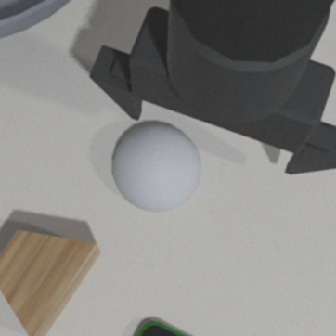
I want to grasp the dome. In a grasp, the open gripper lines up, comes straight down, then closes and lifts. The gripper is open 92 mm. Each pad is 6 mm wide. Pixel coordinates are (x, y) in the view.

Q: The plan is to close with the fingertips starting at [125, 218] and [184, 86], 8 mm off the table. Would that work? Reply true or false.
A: true
